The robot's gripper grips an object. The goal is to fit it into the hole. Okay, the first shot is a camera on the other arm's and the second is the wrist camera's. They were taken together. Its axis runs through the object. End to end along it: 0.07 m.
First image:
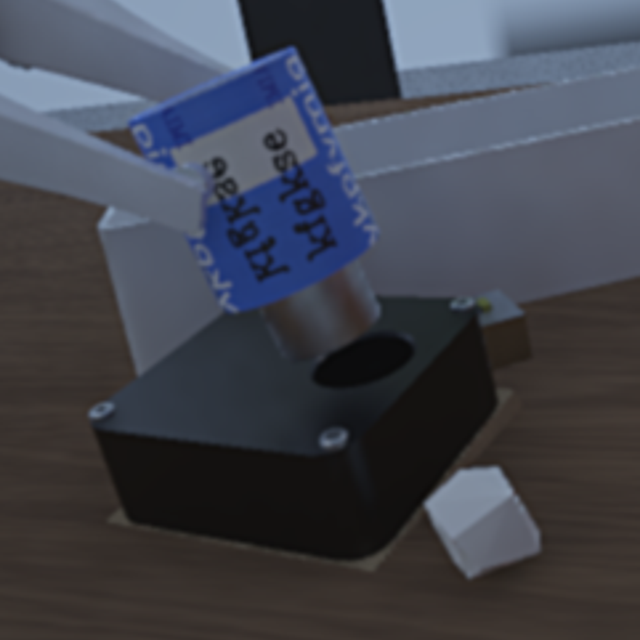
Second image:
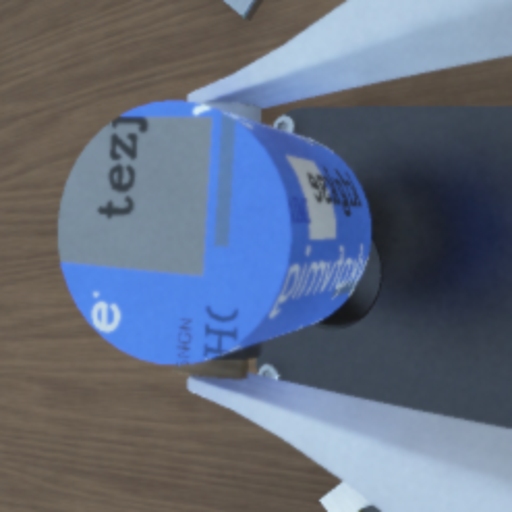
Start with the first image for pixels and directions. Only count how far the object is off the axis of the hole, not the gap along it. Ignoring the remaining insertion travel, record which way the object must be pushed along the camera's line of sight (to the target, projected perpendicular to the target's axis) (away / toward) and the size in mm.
Away, 8 mm
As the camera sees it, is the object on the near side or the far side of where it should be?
the near side
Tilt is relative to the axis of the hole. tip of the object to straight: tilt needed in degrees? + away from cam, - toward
+8°
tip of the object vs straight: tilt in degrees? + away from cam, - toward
-8°
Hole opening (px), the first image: [363, 358]
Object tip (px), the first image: [332, 334]
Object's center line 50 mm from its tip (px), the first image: [247, 158]
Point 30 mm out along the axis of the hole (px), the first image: [334, 256]
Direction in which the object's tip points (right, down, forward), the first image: [0.39, 0.90, 0.20]
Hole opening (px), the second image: [330, 271]
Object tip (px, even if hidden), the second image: [303, 231]
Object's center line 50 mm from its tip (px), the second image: [216, 232]
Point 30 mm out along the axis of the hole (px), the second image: [264, 275]
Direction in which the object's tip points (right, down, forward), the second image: [0.44, -0.01, 0.90]
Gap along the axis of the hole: 13 mm
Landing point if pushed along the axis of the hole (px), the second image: [329, 232]
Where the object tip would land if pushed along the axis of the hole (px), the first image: [345, 378]
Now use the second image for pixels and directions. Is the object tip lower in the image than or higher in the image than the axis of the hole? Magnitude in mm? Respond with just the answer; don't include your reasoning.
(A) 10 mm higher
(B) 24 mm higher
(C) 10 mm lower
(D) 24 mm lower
A
